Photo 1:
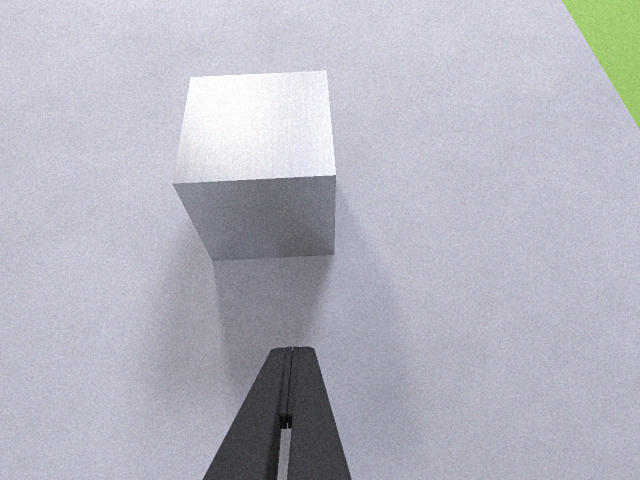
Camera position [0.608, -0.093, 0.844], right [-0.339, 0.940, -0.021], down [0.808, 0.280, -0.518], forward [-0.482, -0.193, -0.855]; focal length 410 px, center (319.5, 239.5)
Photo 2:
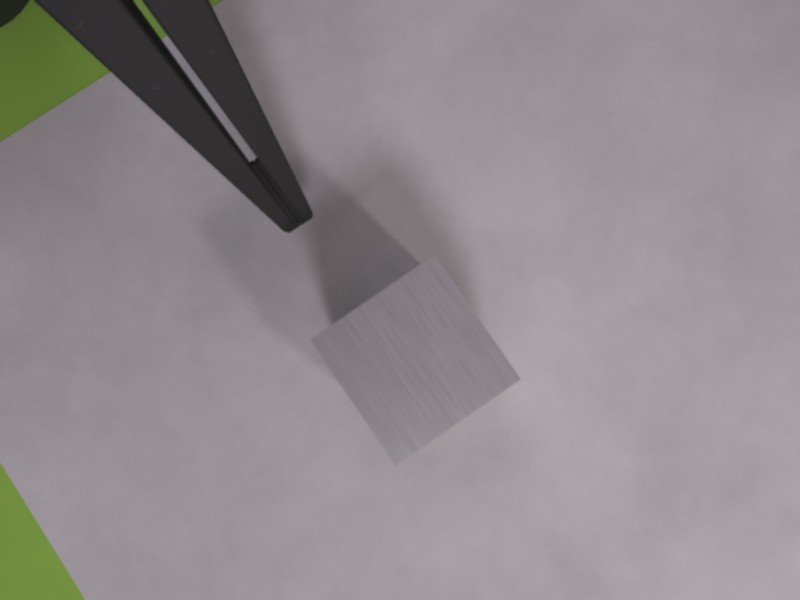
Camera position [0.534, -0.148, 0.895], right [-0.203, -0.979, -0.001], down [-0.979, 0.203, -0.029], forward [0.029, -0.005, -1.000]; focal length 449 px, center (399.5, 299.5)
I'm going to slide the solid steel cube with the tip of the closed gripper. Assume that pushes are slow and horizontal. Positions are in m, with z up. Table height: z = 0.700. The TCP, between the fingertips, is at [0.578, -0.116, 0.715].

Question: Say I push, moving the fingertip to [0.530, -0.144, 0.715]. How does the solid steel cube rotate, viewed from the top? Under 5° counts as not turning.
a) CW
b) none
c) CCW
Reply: b
